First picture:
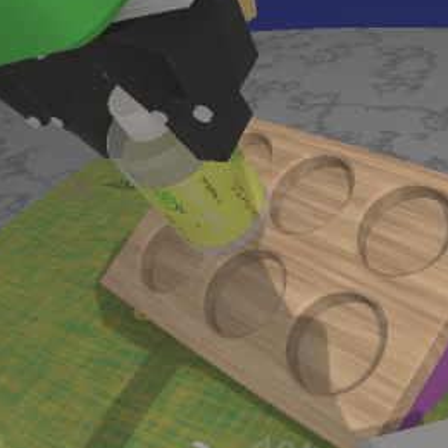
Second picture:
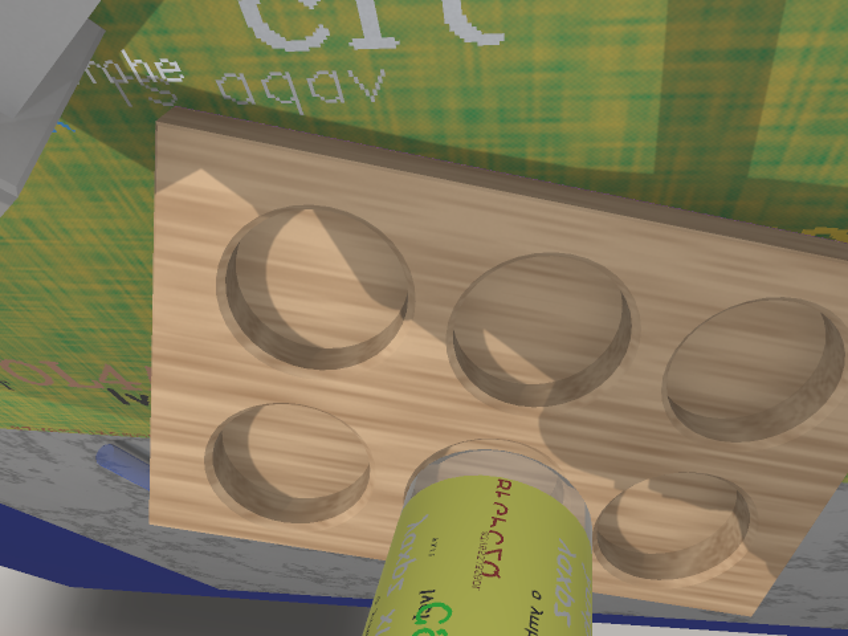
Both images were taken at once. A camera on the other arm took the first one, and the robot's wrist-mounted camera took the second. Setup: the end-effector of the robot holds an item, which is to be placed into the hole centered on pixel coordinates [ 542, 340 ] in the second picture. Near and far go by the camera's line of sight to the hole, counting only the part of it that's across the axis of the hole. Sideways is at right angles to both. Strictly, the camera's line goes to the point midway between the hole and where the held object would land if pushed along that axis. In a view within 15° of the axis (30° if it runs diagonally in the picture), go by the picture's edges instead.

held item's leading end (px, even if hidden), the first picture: (227, 215)
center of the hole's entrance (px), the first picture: (241, 290)
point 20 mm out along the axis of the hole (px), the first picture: (214, 267)
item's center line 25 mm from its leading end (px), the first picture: (198, 177)
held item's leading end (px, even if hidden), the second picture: (497, 513)
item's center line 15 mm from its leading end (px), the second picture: (487, 578)
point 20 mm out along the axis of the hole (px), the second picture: (555, 393)
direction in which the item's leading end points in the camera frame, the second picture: [0.20, -0.49, 0.85]
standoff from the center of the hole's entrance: 38.3 mm
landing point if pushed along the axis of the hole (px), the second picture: (485, 391)
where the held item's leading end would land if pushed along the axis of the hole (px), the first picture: (277, 264)
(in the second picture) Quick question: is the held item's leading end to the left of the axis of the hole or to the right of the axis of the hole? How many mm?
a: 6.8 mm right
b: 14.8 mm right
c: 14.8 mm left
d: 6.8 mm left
c
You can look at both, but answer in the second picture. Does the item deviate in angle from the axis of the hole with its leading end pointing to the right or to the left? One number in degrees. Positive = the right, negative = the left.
+10.7
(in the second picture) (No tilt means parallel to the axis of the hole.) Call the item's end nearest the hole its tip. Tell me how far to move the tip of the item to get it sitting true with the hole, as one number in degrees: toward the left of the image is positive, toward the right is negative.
10.7°
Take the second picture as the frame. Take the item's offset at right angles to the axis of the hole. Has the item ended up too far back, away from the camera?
Yes
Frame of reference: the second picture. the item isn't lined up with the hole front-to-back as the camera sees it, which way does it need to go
forward, toward the camera
